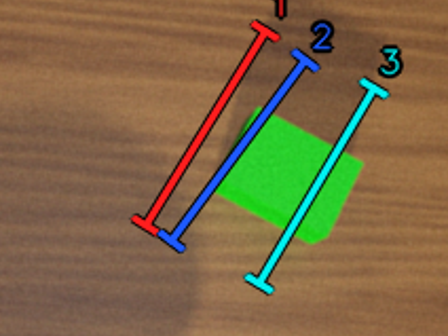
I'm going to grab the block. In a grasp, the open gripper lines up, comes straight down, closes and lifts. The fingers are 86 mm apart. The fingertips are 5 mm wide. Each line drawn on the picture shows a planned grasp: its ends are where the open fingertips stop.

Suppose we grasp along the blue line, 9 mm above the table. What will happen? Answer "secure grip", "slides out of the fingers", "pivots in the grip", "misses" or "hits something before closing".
secure grip
